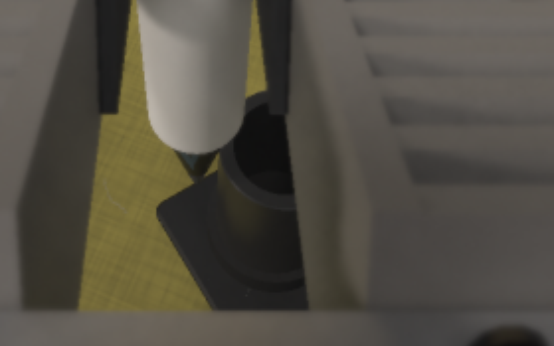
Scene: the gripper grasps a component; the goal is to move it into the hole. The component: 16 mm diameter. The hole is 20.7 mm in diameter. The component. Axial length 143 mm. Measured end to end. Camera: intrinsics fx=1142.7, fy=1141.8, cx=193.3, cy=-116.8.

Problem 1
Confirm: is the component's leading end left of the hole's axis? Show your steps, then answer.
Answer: Bottom at (197, 180), hole at (284, 146)
Gap along the axis ≈ 8.7 mm
Pushed straight in, it lands at (197, 197)
Its miss has a component of 82.6 px left
Scale that way ≈ 5.0 px/mm
Offset = 82.6 / 5.0 = 16.5 mm
So: Yes

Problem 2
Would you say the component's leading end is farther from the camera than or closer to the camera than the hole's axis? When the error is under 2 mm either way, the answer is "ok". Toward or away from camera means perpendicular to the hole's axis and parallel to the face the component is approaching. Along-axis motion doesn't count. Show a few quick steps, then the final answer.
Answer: Bottom at (197, 180), hole at (284, 146)
Gap along the axis ≈ 8.7 mm
Pushed straight in, it lands at (197, 197)
Its miss has a component of 59.5 px closer to the camera
Scale that way ≈ 4.72 px/mm
Offset = 59.5 / 4.72 = 12.6 mm
So: Closer

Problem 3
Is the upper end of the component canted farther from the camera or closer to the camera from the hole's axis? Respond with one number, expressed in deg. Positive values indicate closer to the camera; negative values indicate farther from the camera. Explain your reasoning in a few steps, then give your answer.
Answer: Bottom at (197, 180)
50 mm back along its center line: (195, 69)
If it were straight, that would be at (197, 52)
The difference has a component of 17.6 px closer to the camera
At about 5.7 px/mm, that's 17.6 / 5.7 = 3.1 mm
Its upper end leans asin(3.1 / 50) = 4° that way, so its bottom points farther from the camera
So: 4

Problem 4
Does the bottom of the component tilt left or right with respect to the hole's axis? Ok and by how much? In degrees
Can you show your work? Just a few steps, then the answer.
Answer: Bottom at (197, 180)
50 mm back along its center line: (195, 69)
If it were straight, that would be at (197, 52)
The difference has a component of 0.3 px left
At about 6.41 px/mm, that's 0.3 / 6.41 = 0.0 mm
Its upper end leans asin(0.0 / 50) = 0° that way
So: 0 degrees

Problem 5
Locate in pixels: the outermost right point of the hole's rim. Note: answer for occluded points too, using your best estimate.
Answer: (335, 151)

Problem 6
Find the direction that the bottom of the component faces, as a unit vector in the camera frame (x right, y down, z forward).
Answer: [0.01, 0.56, 0.83]

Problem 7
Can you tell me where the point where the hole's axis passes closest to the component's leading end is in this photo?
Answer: (286, 127)
